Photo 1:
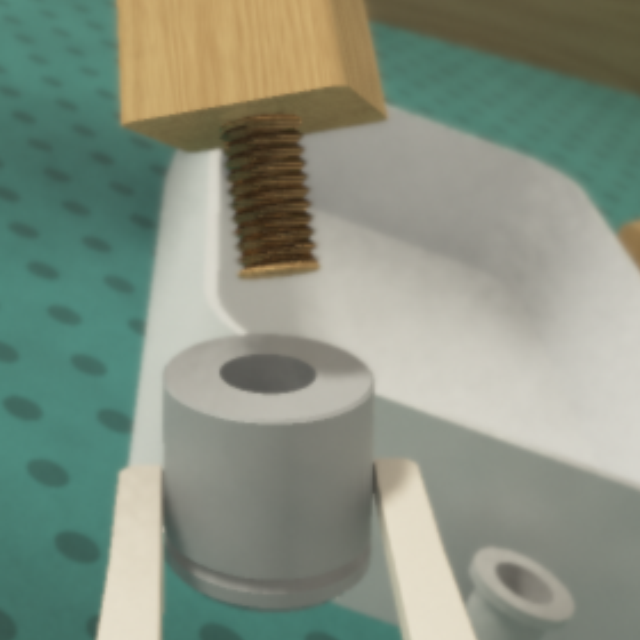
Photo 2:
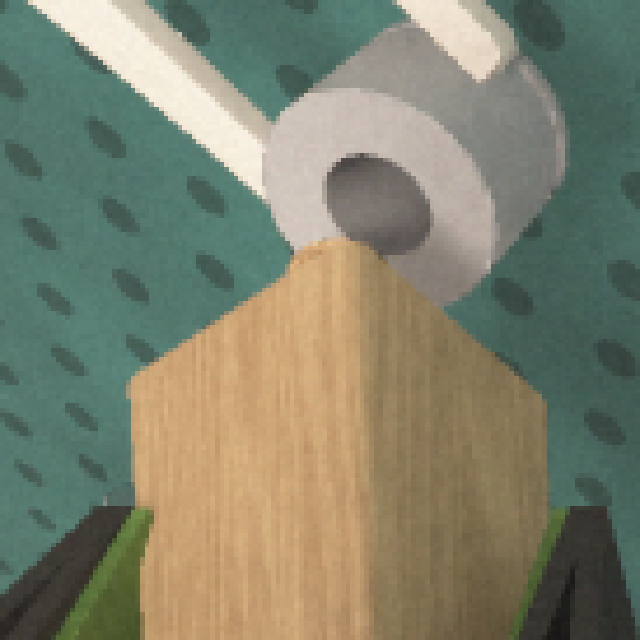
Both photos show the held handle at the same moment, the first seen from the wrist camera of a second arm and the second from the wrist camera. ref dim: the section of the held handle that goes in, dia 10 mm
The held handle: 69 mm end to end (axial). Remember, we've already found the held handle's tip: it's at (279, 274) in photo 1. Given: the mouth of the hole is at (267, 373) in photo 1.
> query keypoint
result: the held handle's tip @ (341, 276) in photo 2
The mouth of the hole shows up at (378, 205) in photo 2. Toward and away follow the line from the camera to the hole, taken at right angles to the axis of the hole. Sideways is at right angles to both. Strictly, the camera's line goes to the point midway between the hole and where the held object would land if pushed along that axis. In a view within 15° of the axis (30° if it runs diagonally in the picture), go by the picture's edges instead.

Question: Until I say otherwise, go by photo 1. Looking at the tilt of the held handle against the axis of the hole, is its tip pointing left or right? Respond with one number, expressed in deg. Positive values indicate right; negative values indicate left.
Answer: 8
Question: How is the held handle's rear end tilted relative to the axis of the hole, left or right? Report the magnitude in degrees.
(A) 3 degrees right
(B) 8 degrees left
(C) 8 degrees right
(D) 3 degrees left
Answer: B
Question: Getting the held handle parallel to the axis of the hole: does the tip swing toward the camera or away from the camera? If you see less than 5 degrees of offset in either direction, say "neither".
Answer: away
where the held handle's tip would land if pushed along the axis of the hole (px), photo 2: (388, 228)
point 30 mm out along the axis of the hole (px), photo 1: (268, 119)
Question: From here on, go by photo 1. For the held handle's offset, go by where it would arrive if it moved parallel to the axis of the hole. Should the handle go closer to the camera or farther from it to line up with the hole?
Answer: Closer
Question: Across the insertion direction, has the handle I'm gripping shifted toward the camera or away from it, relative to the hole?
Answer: It has shifted away from the camera.
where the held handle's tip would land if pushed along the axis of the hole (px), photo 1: (278, 365)
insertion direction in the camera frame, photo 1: [0.02, 0.98, 0.22]
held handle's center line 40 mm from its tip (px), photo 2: (353, 569)
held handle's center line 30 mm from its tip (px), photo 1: (247, 23)
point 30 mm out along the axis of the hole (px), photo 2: (236, 343)
